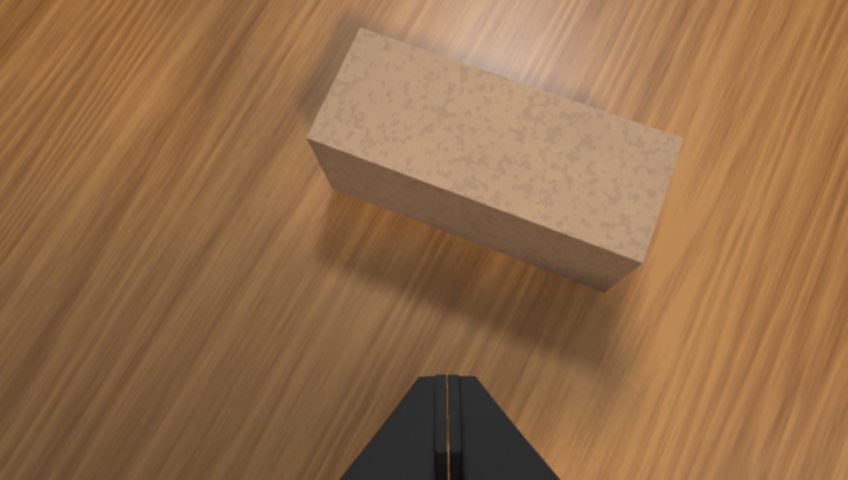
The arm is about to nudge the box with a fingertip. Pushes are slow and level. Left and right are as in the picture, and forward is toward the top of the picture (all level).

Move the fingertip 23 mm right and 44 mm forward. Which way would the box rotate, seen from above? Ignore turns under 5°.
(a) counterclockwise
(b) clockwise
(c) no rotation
a

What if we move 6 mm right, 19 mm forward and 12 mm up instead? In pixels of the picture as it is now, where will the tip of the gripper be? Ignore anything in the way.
(479, 283)

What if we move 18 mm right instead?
(545, 393)

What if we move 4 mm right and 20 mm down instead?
(464, 396)
